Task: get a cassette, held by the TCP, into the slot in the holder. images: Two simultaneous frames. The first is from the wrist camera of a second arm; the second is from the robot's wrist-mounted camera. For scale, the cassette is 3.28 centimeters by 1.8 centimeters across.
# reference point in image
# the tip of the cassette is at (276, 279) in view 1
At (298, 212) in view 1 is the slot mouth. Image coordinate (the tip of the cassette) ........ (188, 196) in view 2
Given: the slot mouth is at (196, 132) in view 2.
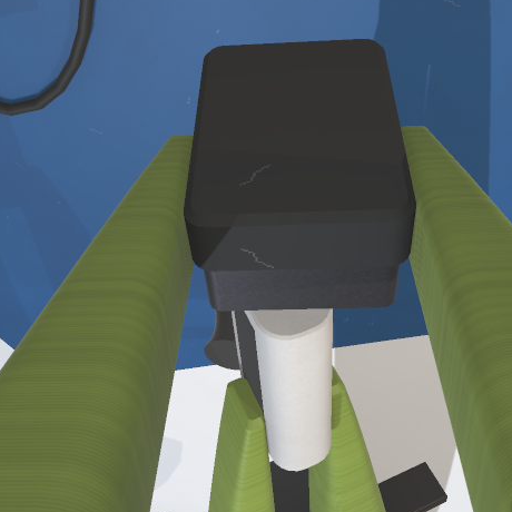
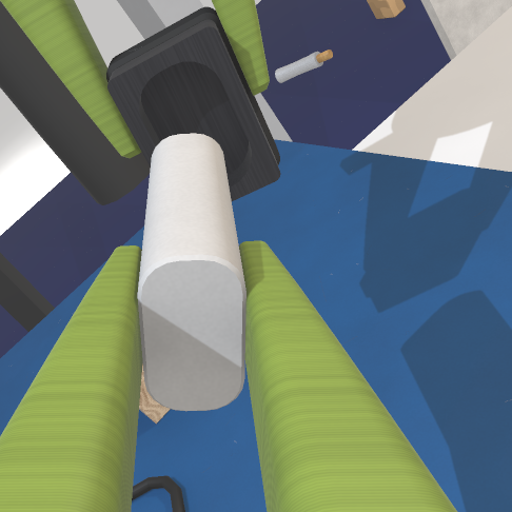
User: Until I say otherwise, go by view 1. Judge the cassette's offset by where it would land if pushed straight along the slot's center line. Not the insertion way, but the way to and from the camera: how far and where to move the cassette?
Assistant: 6 mm closer to the camera
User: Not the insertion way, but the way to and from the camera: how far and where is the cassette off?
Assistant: 6 mm too far from the camera
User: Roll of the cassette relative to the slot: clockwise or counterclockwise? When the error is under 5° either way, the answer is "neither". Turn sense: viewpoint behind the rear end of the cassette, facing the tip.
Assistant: Clockwise
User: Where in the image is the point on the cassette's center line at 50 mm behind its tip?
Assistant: (284, 394)
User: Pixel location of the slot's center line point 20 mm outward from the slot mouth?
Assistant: (300, 277)
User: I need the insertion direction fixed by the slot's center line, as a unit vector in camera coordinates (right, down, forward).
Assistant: [-0.07, -0.72, -0.69]
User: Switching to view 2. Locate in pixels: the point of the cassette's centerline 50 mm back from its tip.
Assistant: (191, 300)
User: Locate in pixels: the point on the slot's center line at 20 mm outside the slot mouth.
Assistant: (198, 156)
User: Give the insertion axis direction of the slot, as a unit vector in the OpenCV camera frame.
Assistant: [0.05, -0.53, 0.85]
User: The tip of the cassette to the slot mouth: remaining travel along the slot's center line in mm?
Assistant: 28 mm
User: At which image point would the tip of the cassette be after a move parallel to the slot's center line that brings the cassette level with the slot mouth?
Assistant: (187, 158)
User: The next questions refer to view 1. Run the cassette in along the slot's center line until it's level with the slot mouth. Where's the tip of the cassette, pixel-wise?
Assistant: (270, 193)
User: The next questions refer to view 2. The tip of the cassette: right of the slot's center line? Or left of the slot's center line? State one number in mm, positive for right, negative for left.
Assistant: -3
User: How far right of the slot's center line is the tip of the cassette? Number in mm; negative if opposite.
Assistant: -3
